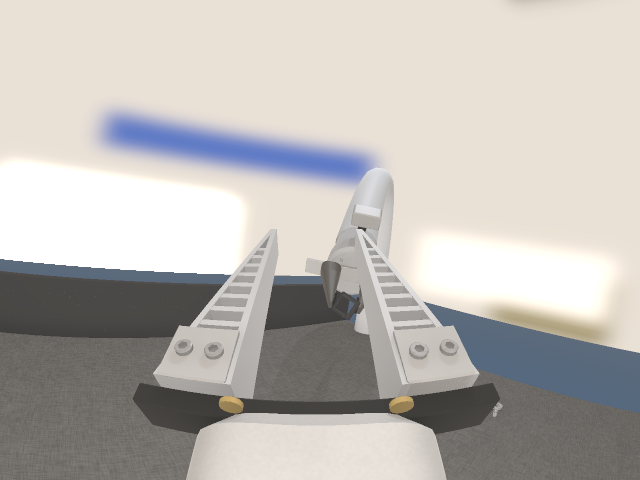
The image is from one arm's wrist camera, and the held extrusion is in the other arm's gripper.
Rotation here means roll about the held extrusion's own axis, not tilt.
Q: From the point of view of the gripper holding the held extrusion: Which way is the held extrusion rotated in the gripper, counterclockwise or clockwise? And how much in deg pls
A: counterclockwise, 22°
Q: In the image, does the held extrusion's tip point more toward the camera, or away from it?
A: toward
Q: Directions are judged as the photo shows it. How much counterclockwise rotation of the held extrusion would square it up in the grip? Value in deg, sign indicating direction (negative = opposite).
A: 22
